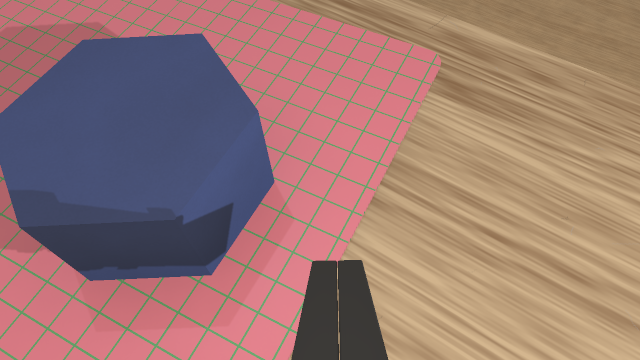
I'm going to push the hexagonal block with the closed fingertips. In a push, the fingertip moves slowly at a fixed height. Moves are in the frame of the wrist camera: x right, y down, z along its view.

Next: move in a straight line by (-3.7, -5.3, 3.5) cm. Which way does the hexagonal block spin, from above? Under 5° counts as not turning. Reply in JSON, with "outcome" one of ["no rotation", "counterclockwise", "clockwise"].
{"outcome": "counterclockwise"}

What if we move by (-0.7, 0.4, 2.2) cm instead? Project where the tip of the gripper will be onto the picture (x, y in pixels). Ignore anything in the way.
(312, 290)

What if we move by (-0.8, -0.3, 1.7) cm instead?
(308, 270)

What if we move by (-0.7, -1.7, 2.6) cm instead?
(313, 221)
